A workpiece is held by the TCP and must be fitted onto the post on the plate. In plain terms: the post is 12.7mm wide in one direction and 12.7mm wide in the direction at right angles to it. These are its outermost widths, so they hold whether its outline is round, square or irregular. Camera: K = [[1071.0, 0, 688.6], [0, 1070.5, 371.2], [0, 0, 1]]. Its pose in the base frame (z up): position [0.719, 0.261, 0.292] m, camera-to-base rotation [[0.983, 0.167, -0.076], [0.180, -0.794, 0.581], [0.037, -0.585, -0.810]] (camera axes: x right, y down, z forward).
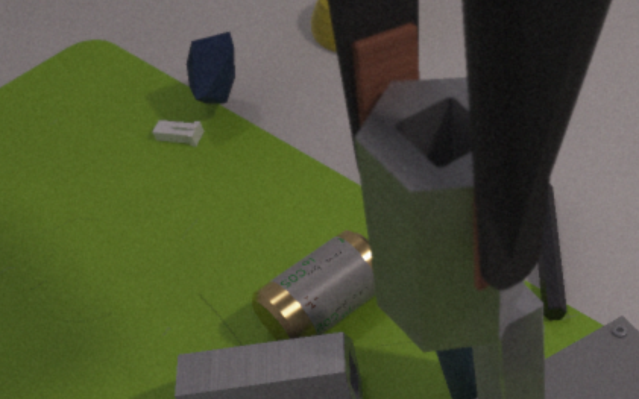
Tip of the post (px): (505, 300)
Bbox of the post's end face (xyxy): [465, 271, 544, 330]
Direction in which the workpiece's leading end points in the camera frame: [-0.16, 0.54, 0.82]
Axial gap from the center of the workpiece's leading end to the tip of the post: 7.6 mm
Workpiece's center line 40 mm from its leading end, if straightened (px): (434, 152)
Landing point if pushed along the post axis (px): (454, 320)
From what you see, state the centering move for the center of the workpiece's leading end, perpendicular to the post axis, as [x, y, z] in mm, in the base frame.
[8.8, 8.6, -0.9]
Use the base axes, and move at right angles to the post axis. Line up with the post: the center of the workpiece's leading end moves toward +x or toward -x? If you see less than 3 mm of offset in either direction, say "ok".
+x
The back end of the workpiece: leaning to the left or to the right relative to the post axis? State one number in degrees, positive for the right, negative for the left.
+3
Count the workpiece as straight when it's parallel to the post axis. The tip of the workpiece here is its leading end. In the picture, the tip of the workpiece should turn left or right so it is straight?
right
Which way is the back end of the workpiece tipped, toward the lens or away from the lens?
Toward the lens
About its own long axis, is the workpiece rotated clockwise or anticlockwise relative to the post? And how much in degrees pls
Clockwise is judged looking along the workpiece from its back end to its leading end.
Anticlockwise, 5 degrees
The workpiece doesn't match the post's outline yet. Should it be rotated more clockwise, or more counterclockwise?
It should be rotated more clockwise.
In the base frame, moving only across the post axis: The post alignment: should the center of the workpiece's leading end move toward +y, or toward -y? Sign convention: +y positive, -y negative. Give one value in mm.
+8.6
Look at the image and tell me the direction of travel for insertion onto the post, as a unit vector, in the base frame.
[-0.04, -0.05, -1.00]
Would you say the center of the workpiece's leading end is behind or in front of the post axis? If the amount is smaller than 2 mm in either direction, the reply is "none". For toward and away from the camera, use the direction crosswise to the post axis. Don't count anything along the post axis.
In front
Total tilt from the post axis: 6 degrees
